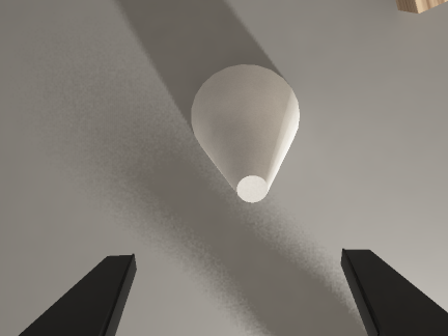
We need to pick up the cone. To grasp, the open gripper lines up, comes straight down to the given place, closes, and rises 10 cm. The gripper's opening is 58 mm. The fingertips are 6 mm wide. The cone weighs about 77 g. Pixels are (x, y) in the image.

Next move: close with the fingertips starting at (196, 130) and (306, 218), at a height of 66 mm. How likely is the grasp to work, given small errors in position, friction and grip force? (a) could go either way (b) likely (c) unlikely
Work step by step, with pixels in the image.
Way in: clear.
The fingers overlap it by 10 mm from their tips.
Width at the pads: 17 mm
Once gripped, the pads press on it about 20° from head-on.
Weight: about 77 g
Center of mass: (246, 134), 1 mm horizontally from the middle of where it's gripped
The pads can hold that.
Answer: b
